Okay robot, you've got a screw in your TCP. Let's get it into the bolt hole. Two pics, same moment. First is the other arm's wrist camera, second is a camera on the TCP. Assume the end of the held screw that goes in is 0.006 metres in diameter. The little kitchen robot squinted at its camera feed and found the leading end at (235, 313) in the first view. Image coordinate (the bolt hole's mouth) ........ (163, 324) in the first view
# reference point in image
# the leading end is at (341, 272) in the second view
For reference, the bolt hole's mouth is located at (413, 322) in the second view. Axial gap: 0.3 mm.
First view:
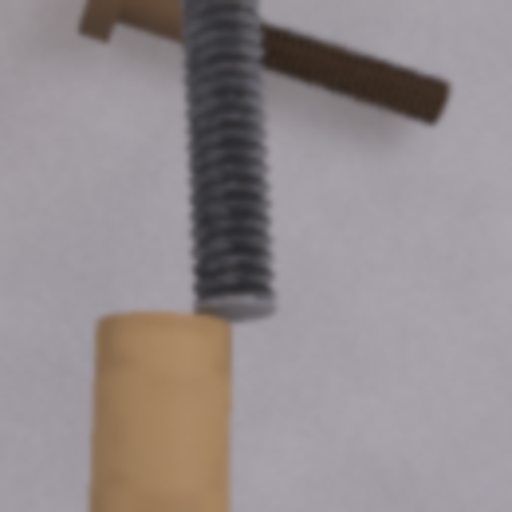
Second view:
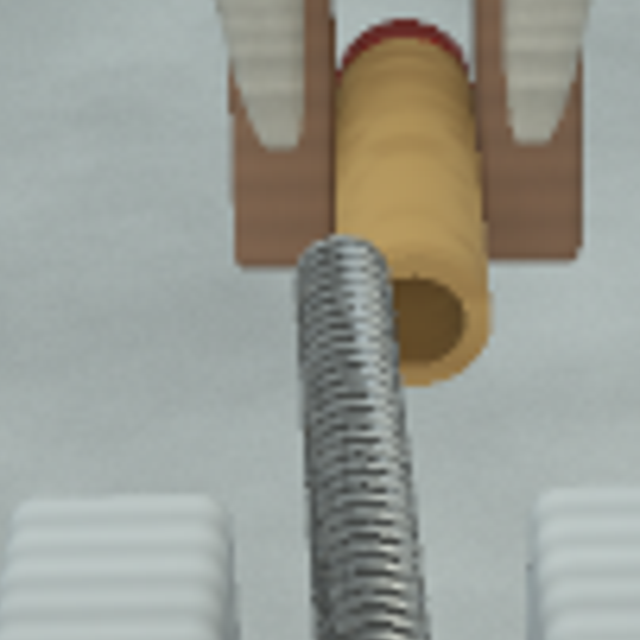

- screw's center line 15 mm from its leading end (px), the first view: (225, 115)
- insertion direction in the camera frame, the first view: [-0.06, 0.97, -0.24]
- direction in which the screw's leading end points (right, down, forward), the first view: [-0.02, 0.96, -0.29]
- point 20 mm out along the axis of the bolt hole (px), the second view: (421, 521)
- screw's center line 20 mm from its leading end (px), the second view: (359, 483)
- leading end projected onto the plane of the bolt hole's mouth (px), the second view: (341, 269)
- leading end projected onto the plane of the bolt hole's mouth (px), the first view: (235, 318)
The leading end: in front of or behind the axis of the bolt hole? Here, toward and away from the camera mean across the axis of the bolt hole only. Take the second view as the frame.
in front
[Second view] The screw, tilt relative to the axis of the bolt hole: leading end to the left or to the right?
left
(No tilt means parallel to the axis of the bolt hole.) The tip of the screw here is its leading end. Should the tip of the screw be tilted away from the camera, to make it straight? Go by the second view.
Yes
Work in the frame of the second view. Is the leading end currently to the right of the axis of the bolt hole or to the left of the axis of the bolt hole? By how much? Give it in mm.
4 mm left
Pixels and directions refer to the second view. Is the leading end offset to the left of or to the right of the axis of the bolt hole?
left
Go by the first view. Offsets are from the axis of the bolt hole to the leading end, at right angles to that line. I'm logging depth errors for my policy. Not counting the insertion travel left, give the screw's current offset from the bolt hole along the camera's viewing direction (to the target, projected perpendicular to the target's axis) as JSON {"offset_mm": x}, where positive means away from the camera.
{"offset_mm": -3}
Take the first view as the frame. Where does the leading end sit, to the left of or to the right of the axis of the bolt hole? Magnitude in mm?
5 mm right
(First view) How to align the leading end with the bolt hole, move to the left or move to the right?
left
